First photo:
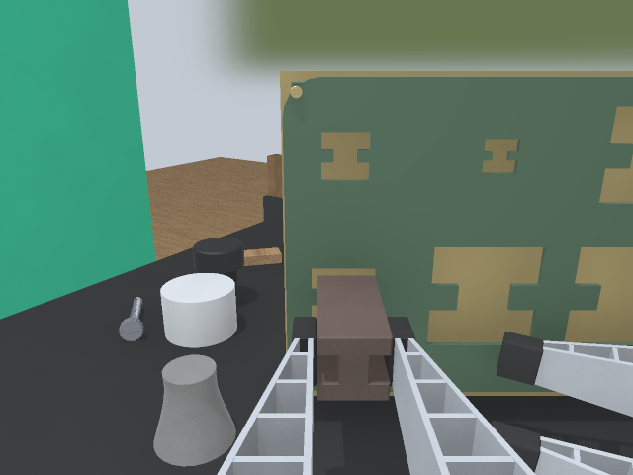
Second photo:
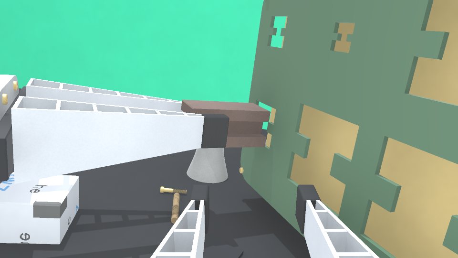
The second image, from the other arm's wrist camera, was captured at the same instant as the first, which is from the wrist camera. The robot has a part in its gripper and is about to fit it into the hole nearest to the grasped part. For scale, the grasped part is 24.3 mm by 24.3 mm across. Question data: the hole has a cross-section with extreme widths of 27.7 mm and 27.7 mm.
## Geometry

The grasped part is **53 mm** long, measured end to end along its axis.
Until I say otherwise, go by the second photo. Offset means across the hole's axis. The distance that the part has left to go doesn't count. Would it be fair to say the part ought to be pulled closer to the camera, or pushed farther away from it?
pushed

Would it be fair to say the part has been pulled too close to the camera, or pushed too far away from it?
pulled

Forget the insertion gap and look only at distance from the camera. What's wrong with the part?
Too close to the camera.
